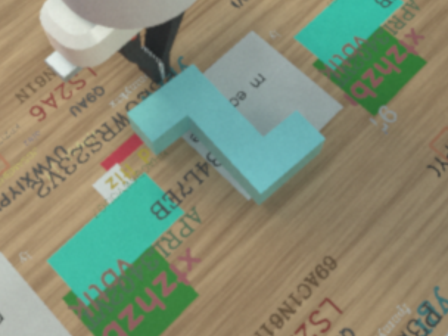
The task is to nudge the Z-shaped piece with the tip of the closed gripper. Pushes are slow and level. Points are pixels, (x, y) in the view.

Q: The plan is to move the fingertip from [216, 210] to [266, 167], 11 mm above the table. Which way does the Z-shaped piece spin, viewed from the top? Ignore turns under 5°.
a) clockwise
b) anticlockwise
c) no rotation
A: b
